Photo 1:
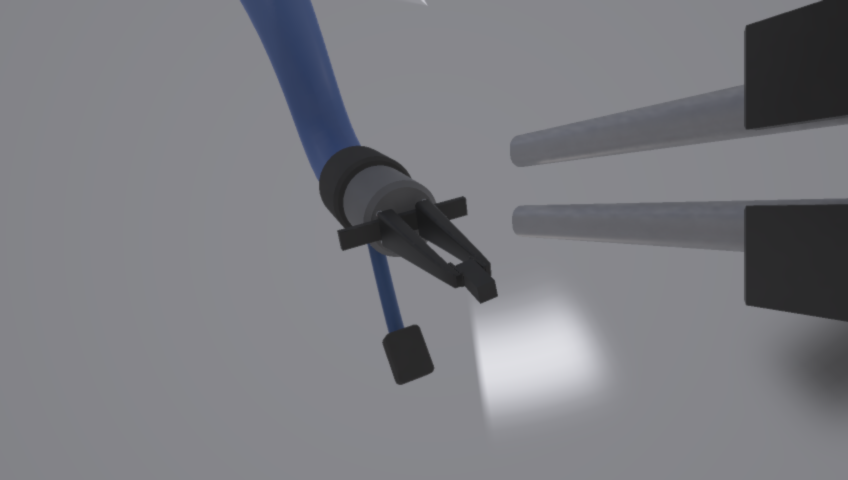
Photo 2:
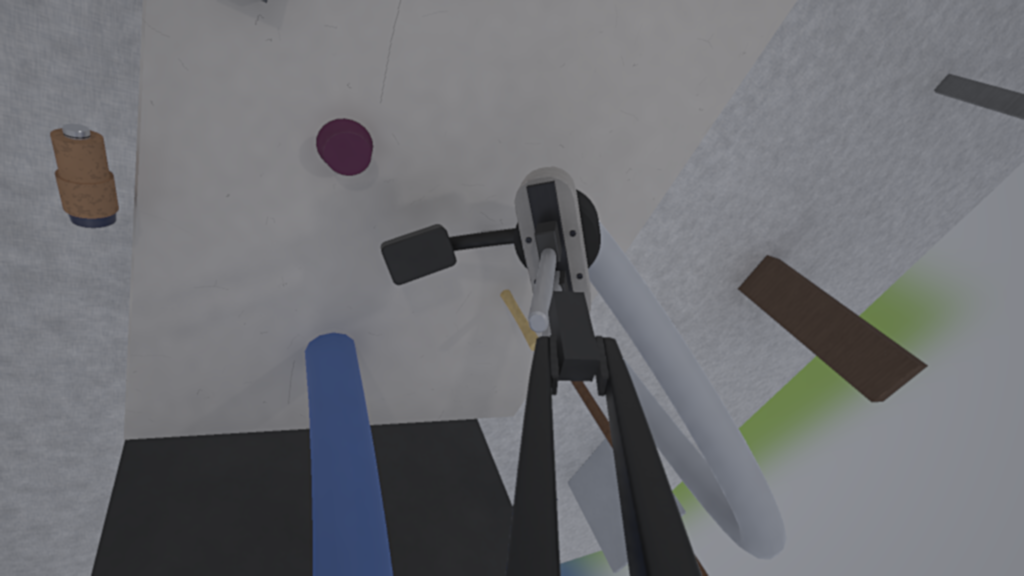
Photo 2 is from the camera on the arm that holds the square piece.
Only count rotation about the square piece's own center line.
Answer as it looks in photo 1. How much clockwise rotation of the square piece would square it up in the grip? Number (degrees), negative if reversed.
7

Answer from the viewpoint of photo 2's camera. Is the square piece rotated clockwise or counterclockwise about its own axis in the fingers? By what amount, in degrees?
7° clockwise
